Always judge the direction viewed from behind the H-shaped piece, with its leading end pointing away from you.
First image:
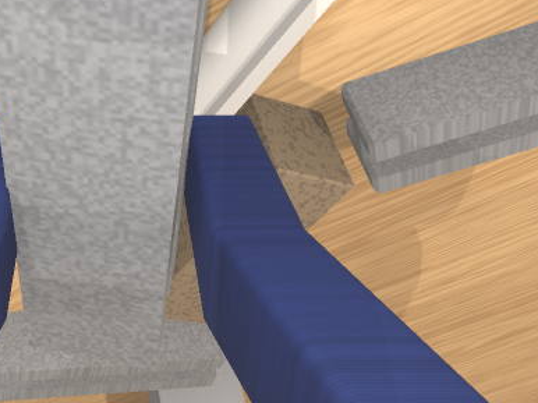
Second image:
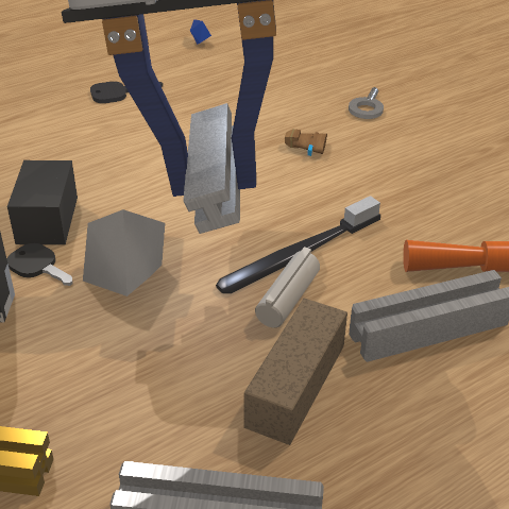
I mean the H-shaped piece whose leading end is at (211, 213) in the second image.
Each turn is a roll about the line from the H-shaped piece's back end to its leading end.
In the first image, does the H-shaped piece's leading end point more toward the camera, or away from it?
away
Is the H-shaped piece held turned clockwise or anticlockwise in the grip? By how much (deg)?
12° clockwise
